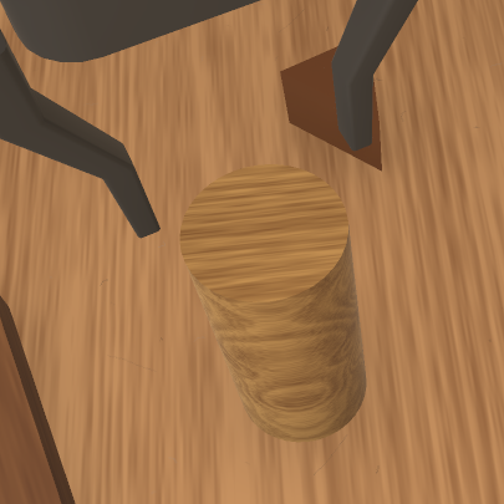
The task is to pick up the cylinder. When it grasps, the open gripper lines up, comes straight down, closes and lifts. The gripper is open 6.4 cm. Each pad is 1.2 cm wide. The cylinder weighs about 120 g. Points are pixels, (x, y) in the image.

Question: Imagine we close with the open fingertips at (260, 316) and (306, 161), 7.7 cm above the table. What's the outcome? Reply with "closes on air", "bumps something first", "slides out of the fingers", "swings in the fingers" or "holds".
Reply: bumps something first
